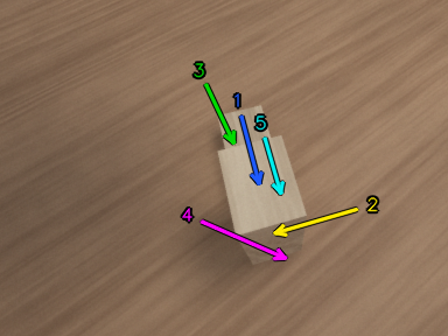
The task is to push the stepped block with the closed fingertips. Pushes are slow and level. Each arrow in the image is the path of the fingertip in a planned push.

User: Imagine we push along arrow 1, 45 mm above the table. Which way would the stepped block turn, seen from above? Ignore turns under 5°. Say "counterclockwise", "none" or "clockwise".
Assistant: none
